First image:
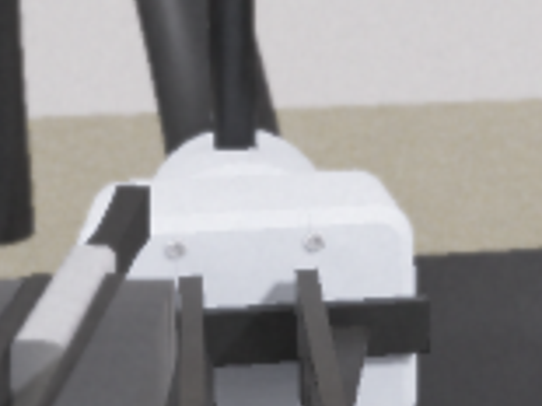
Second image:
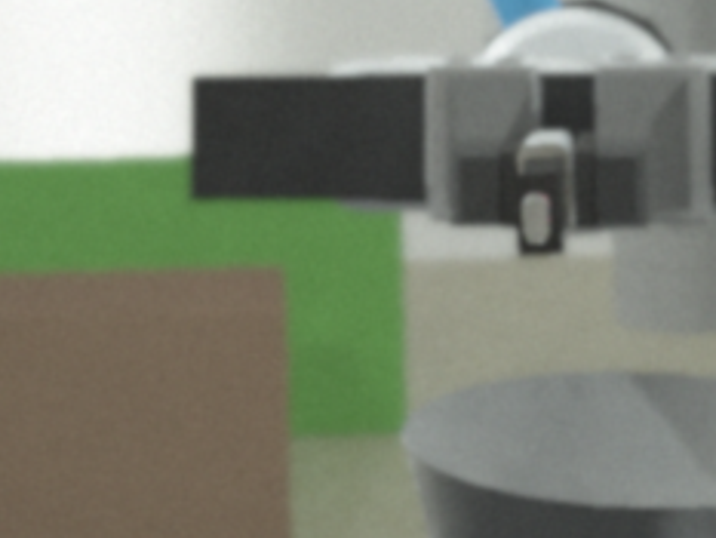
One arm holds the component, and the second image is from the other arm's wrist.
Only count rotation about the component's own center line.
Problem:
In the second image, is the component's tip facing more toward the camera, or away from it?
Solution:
toward
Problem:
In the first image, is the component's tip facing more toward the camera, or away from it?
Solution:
away
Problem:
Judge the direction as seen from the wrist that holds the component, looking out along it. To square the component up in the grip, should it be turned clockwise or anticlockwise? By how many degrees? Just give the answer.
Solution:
3.8 degrees anticlockwise
